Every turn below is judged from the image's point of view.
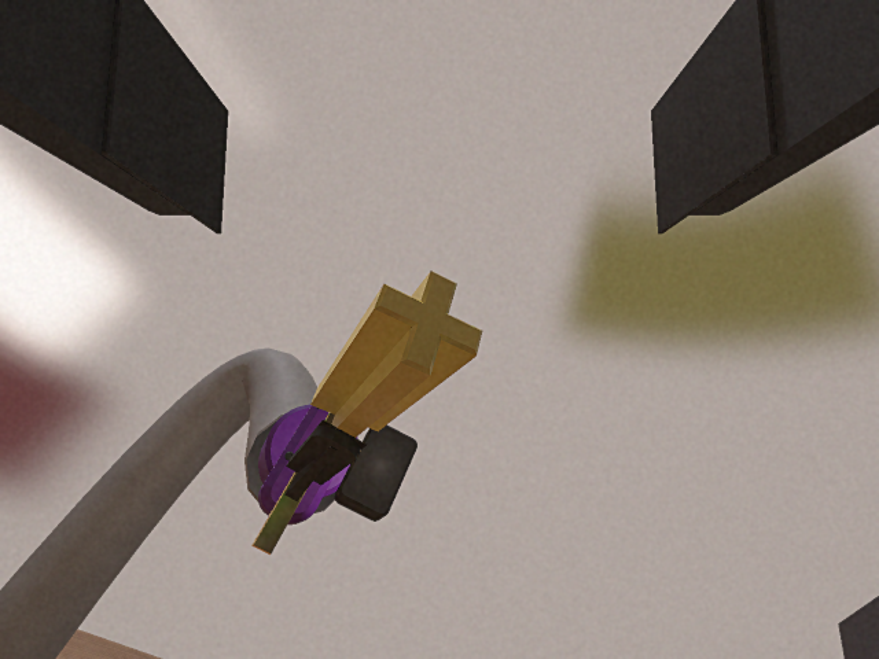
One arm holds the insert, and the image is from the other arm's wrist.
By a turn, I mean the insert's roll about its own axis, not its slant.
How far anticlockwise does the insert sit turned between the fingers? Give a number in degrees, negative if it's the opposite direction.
8
